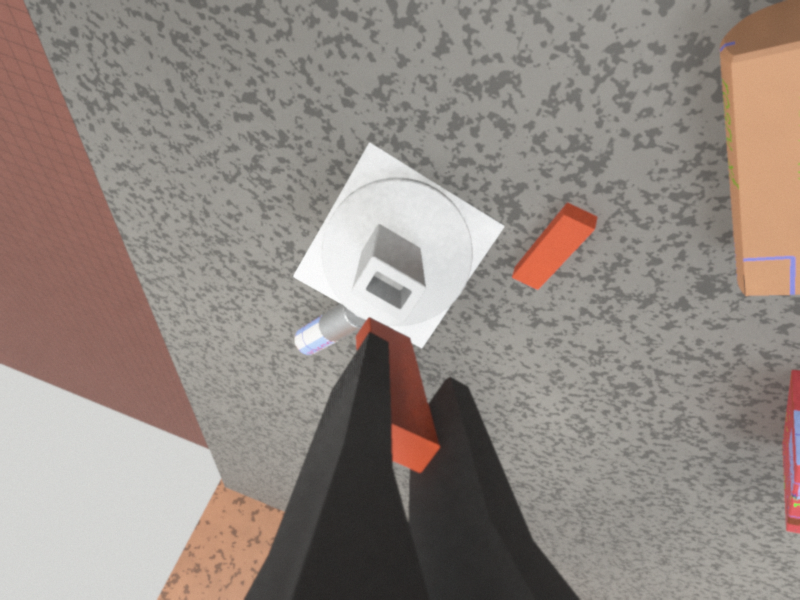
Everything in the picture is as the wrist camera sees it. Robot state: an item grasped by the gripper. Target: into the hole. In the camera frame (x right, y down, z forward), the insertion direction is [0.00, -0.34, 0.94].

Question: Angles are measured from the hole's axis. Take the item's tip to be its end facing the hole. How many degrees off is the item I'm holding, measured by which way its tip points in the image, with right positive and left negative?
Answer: -6.1°
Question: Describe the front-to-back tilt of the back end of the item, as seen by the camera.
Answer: Leaning away from the camera
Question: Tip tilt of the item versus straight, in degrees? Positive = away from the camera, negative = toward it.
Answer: -2.9°
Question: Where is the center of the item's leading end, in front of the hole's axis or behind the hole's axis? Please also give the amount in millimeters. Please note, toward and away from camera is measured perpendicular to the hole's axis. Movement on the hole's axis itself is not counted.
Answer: Behind, 0.3 mm
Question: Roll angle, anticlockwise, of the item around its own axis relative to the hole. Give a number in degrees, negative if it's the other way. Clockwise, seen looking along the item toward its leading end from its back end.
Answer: -0.3
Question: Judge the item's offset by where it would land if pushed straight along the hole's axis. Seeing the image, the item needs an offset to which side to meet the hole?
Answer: The right
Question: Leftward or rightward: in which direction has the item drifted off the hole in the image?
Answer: Leftward
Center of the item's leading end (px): (383, 337)
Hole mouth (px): (388, 290)
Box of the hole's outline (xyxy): [364, 270, 413, 310]
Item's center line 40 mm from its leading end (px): (398, 428)
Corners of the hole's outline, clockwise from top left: (376, 270), (413, 291), (400, 310), (364, 289)
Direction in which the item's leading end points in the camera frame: [-0.10, -0.39, 0.92]
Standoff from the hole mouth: 37.9 mm
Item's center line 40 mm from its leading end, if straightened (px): (377, 419)
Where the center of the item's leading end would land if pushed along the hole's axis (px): (386, 291)
